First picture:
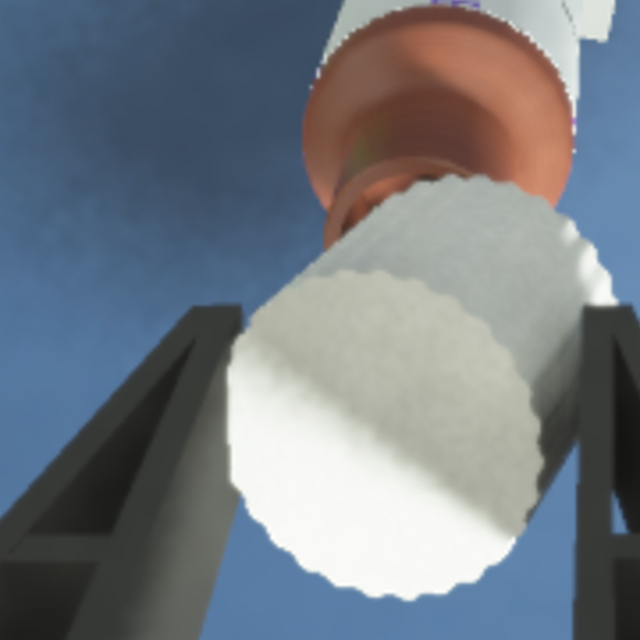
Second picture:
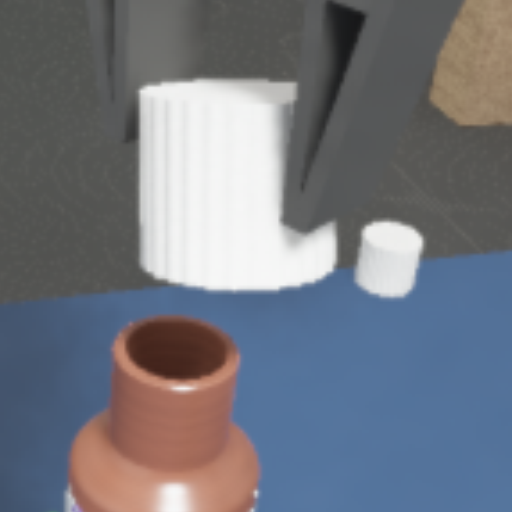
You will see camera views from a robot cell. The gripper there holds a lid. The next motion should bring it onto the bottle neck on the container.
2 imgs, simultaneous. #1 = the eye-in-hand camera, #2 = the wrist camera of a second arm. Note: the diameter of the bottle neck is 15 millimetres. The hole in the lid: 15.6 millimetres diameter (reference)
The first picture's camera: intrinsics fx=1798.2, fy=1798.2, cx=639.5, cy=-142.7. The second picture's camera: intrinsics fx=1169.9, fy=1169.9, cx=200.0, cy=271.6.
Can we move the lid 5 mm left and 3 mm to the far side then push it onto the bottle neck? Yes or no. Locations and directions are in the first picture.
No. Tilt the lid's rear end 16° right and 6° to the far side, pivoting on its leading end. Then make that move, and guide it straight on.

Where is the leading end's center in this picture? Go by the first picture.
(476, 318)

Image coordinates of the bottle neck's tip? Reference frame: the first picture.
(417, 243)

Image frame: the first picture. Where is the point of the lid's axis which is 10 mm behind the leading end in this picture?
(427, 376)

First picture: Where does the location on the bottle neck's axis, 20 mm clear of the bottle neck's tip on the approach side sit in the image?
(387, 389)

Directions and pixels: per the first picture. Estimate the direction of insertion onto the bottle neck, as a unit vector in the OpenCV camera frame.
[-0.02, -0.30, 0.95]

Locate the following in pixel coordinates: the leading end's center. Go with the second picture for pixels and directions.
(236, 262)

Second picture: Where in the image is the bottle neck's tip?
(176, 349)

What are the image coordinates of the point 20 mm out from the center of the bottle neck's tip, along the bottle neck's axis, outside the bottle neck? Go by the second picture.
(192, 201)

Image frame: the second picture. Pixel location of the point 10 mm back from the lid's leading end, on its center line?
(238, 173)

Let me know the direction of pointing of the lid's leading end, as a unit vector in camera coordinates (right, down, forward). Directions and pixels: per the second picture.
[-0.01, 0.96, 0.27]

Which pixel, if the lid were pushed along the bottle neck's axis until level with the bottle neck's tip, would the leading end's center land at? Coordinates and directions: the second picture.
(223, 364)

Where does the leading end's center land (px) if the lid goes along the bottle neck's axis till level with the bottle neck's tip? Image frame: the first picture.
(489, 222)
